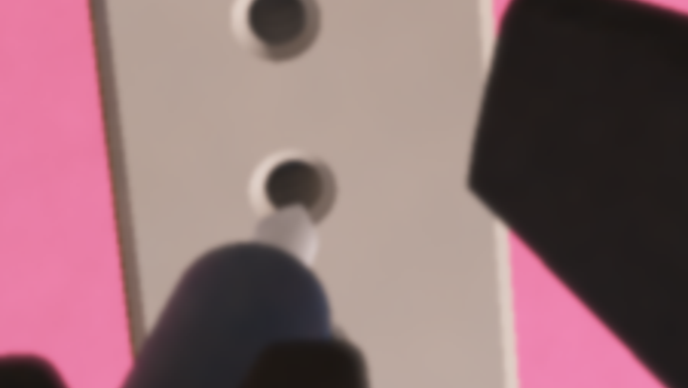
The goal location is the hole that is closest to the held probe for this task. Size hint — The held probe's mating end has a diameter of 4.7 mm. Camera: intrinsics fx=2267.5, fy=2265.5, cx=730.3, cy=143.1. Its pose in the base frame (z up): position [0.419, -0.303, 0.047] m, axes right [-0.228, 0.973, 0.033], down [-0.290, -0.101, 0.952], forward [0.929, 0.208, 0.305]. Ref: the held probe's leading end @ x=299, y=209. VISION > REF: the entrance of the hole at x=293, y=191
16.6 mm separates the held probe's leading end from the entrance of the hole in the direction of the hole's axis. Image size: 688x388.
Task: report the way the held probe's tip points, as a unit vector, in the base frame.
[0.98, 0.20, 0.00]
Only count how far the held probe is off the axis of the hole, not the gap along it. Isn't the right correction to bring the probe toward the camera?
No
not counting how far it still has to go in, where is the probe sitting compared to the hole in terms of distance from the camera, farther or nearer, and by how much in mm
nearer, 4.0 mm
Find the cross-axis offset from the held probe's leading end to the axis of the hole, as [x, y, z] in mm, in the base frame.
[0.0, 0.0, 4.0]
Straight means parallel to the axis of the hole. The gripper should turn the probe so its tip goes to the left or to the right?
So the tip goes to the left.
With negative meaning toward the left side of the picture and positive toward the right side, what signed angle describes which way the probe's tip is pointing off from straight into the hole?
+11°
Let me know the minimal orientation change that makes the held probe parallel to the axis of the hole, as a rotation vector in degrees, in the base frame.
[0, 0, -11]
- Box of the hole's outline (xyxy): [263, 162, 323, 219]
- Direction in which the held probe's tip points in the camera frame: [-0.03, -0.31, 0.95]
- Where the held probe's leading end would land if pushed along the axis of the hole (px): x=289, y=146
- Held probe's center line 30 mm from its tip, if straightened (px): x=322, y=354
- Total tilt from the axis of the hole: 11°
